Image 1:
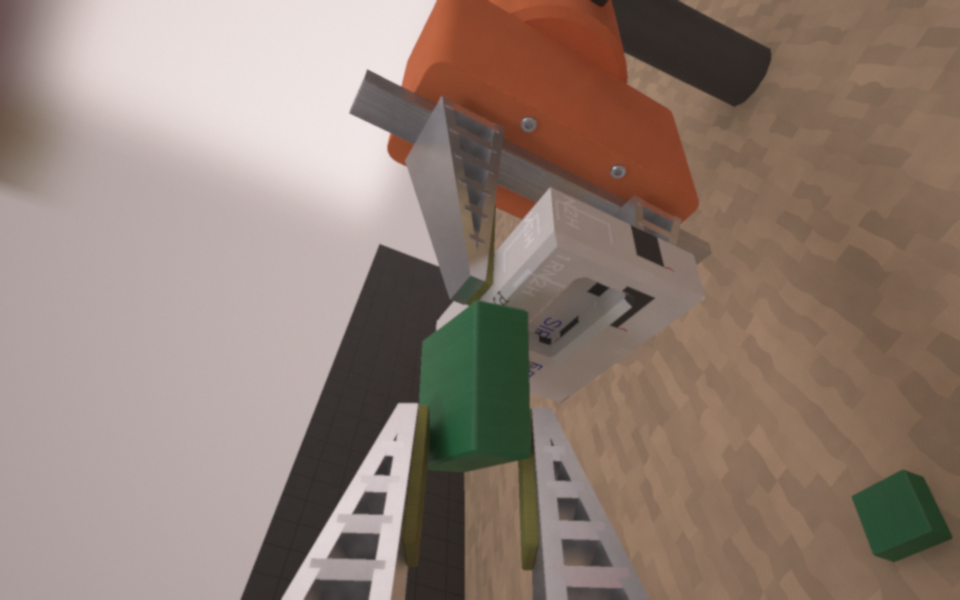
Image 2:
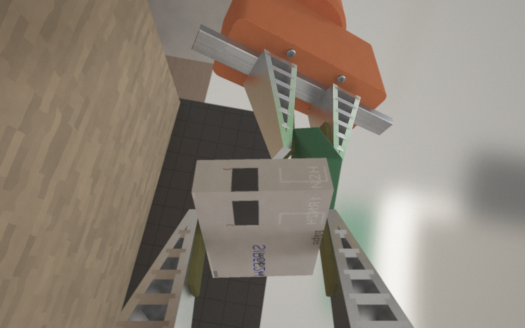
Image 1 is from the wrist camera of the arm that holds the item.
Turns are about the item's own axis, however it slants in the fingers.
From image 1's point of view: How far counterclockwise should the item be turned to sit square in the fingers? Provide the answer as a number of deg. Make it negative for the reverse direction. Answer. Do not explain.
26
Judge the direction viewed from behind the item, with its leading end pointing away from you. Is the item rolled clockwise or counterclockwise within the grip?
clockwise
